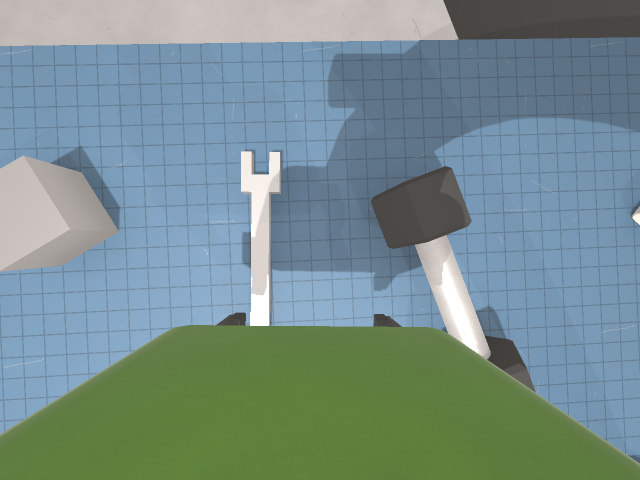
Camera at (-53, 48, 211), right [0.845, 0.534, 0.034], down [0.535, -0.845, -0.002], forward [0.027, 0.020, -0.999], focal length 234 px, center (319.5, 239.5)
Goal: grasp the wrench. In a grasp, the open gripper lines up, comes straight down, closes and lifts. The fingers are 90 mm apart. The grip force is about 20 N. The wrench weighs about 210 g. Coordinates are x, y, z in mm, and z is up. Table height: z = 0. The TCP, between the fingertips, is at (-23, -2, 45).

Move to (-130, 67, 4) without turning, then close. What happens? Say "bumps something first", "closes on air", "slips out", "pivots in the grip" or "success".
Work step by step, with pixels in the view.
Open fingertips: (197, 173) and (301, 176)
Their height above the table: 4 mm
Way in: clear.
The fingers overlap it by 5 mm from their tips.
Width at the pads: 33 mm
Once gripped, the pads press on it about 5° from head-on.
Weight: about 210 g
Center of mass: (261, 246), 62 mm horizontally from the middle of where it's gripped
The pads can hold that.
Answer: success
